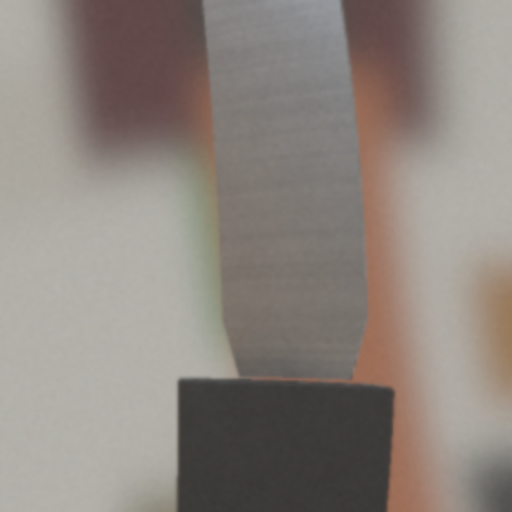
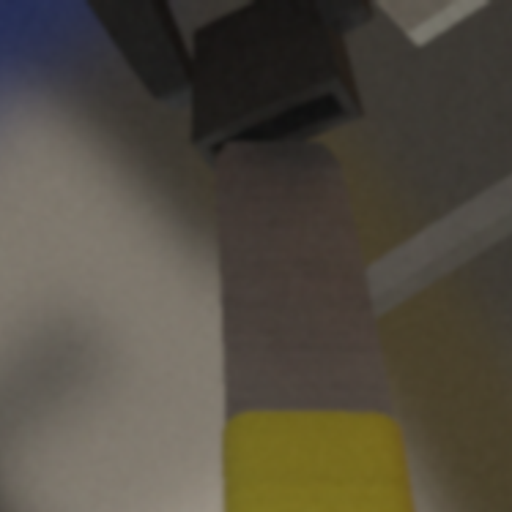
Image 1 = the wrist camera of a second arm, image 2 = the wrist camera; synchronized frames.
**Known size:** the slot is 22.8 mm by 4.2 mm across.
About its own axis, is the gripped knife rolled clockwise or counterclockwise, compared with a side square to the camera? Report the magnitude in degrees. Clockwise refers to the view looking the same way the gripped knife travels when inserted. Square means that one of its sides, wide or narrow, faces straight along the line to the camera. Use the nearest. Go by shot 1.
18° clockwise
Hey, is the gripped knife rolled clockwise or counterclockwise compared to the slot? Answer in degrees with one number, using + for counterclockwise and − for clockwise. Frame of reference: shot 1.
-29
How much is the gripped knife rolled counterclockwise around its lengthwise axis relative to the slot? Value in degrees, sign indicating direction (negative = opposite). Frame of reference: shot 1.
-29
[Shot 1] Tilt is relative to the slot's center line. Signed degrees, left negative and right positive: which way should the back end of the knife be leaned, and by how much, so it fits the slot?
+2°
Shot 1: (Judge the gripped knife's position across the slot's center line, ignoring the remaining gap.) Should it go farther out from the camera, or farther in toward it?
Farther in toward the camera, 2.4 mm.
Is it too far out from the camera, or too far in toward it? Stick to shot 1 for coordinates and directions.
Too far out from the camera, 2.4 mm.
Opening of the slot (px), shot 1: [284, 380]
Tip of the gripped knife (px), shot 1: [294, 378]
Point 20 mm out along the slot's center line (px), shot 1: [283, 229]
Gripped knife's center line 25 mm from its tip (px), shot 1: [288, 194]
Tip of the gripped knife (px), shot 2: [274, 143]
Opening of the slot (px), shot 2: [277, 129]
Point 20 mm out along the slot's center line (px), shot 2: [283, 190]
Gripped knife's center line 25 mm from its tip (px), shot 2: [285, 221]
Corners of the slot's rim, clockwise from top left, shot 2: [210, 147], [332, 92], [344, 112], [224, 165]
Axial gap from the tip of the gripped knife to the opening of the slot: 0.3 mm
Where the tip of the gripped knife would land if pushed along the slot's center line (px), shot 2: [274, 142]
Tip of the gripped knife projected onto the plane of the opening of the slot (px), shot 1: [294, 380]
